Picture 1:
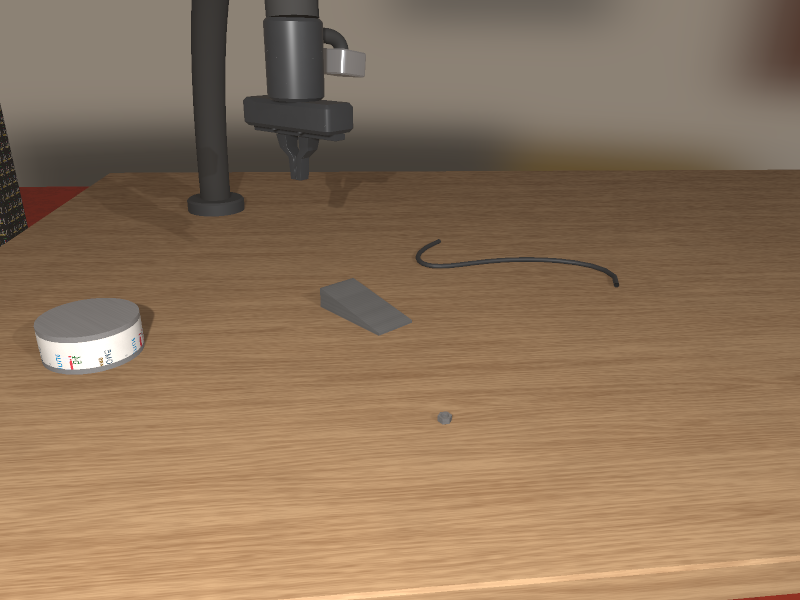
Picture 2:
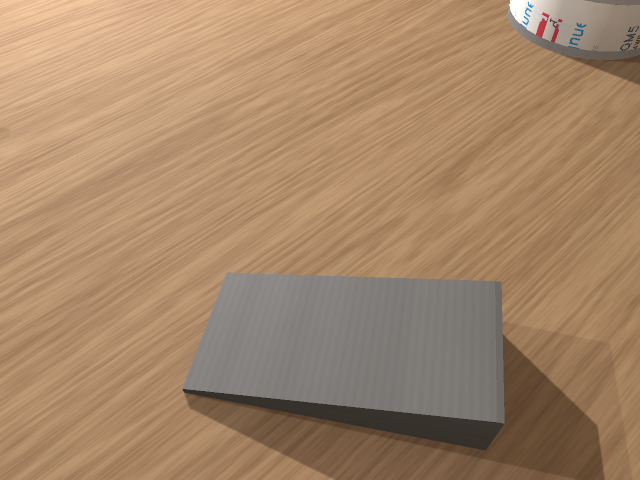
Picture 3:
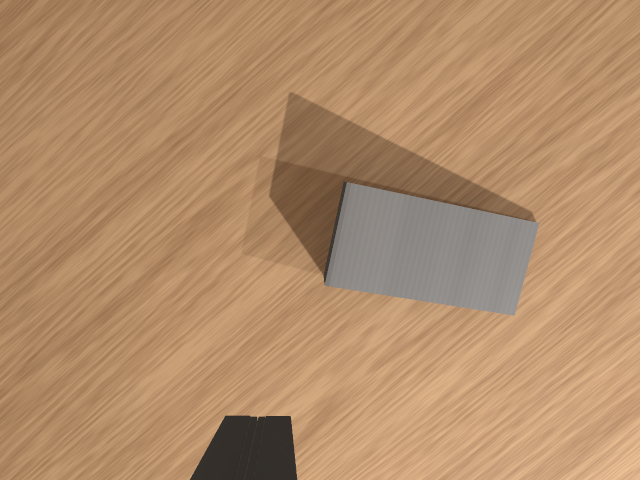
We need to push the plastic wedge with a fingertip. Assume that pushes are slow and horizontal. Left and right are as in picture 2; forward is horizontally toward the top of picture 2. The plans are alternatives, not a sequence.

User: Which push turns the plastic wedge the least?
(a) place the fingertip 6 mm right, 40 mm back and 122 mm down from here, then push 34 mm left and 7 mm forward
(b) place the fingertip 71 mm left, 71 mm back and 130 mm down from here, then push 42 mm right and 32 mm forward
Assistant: (a)

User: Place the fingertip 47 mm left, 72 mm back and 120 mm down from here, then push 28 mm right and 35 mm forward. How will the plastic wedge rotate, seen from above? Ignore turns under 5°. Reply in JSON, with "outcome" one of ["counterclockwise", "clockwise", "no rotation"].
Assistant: {"outcome": "counterclockwise"}

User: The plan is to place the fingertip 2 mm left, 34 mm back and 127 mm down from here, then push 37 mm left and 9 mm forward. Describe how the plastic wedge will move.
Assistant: It slides along with almost no turn.

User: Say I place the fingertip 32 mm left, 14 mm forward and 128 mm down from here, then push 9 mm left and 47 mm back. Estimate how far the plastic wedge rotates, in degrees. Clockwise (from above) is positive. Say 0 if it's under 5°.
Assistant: 30

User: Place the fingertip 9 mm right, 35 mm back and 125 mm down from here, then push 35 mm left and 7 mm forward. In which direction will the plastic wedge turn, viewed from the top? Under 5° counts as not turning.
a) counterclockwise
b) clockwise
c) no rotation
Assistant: c
